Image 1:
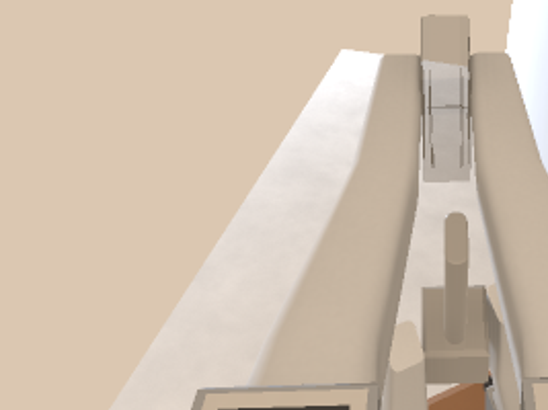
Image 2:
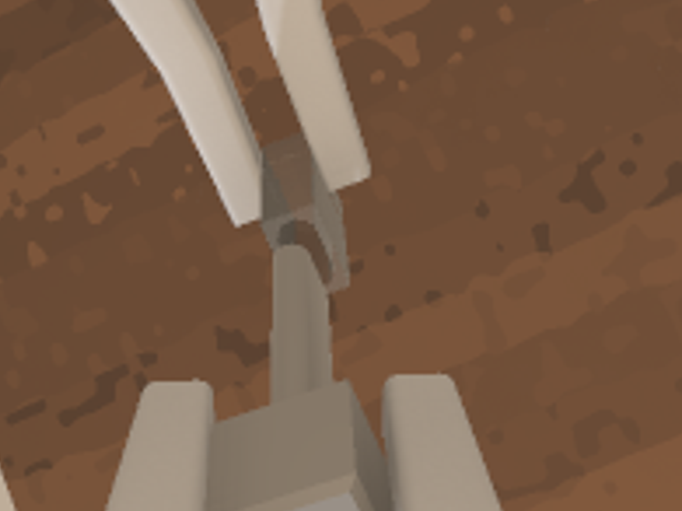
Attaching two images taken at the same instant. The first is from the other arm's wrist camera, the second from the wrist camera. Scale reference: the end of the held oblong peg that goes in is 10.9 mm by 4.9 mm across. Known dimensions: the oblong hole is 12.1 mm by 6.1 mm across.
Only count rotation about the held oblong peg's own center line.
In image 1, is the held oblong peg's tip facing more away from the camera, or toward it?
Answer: toward

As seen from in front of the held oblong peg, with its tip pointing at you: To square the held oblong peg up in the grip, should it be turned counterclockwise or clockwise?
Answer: counterclockwise

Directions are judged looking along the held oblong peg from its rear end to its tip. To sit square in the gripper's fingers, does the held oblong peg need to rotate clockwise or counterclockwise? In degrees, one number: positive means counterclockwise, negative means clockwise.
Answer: -20

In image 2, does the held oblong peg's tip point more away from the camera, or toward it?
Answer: away

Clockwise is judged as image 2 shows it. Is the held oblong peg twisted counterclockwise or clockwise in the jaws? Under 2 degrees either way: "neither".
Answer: counterclockwise

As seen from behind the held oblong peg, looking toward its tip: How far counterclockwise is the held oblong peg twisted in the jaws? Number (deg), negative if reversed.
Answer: 20
